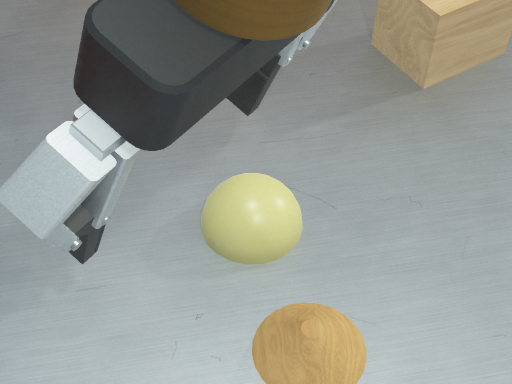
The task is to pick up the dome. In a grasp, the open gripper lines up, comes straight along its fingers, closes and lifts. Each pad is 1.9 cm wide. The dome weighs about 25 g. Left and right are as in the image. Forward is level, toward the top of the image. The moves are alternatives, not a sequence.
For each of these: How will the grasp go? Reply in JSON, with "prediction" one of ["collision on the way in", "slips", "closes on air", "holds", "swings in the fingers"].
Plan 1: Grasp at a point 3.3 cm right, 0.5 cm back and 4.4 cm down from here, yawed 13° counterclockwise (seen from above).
{"prediction": "slips"}
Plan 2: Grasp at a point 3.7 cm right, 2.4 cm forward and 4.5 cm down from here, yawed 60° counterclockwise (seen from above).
{"prediction": "slips"}
